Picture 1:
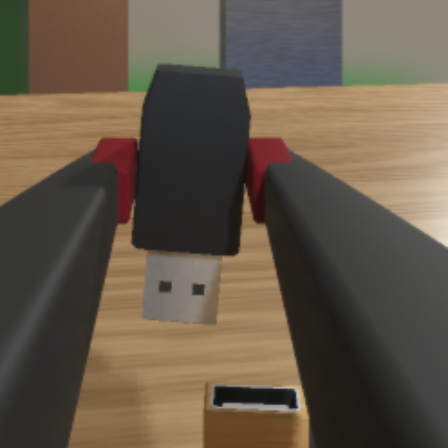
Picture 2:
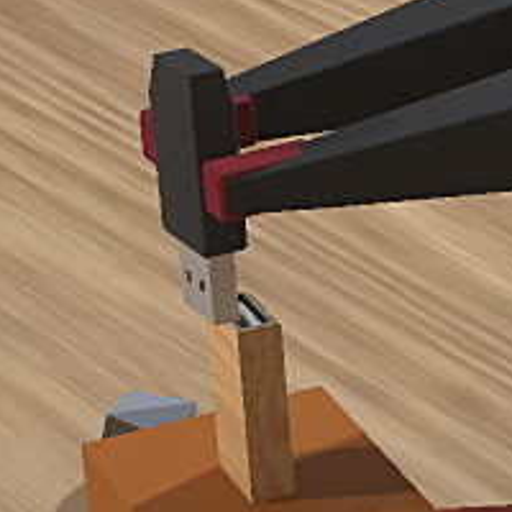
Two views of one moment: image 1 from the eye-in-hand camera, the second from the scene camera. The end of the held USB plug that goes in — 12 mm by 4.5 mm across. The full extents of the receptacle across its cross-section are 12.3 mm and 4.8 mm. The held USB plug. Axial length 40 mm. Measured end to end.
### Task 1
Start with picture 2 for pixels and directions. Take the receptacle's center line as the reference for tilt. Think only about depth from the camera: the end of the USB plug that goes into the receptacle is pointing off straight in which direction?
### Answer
Toward the camera
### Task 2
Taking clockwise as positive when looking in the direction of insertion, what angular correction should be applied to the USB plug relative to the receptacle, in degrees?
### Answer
4°
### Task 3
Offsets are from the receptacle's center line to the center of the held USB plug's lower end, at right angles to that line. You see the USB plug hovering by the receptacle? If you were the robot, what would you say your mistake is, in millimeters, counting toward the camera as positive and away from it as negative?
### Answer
+14 mm
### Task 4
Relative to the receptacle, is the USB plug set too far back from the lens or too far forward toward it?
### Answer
Too far forward toward the lens, 14 mm.
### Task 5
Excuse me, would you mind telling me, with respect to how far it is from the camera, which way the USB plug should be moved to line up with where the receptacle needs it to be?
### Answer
Farther from the camera
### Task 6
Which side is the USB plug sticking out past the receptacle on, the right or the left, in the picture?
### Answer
left
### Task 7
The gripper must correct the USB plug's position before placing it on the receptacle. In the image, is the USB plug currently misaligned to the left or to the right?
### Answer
To the left
